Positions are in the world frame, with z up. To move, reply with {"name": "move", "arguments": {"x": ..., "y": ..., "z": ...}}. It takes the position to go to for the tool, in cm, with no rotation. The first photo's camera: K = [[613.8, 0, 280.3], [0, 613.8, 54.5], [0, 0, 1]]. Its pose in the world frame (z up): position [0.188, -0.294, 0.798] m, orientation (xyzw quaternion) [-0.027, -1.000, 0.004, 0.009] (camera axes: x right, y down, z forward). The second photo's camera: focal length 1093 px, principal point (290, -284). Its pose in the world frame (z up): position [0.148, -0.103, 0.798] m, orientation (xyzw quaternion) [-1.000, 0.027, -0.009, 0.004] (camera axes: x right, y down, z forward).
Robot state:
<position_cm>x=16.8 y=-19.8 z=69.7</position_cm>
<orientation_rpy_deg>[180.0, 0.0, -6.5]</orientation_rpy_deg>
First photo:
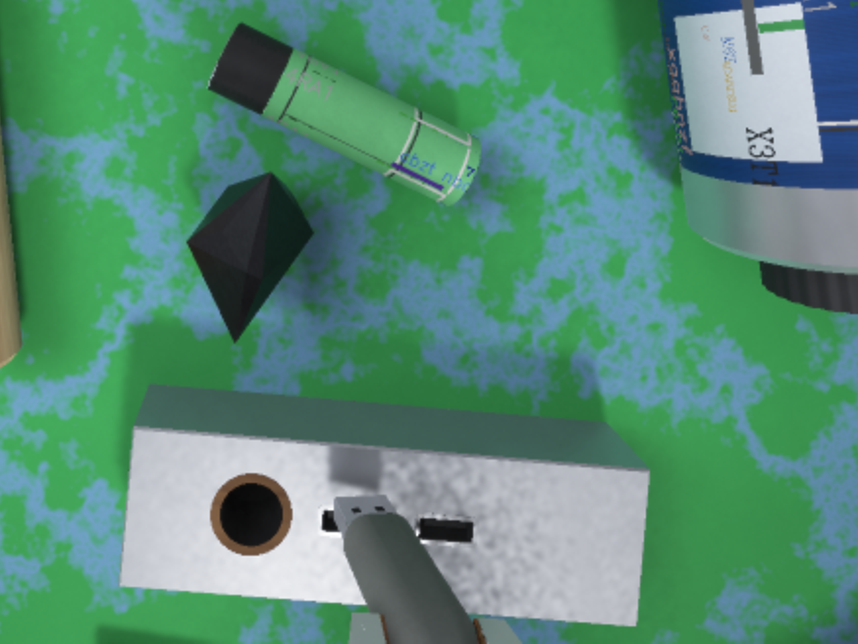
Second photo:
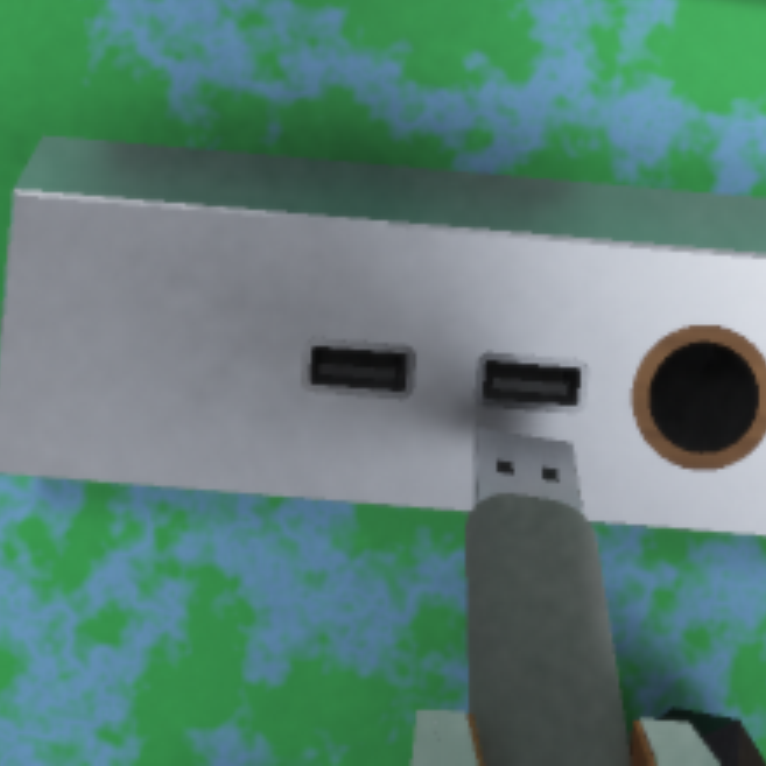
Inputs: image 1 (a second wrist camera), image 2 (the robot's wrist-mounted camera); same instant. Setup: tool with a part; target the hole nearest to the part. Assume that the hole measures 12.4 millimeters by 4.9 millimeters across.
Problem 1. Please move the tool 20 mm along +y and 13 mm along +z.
{"name": "move", "arguments": {"x": 16.8, "y": -17.8, "z": 71.0}}
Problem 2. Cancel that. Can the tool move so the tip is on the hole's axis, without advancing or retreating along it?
{"name": "move", "arguments": {"x": 17.0, "y": -19.2, "z": 69.7}}
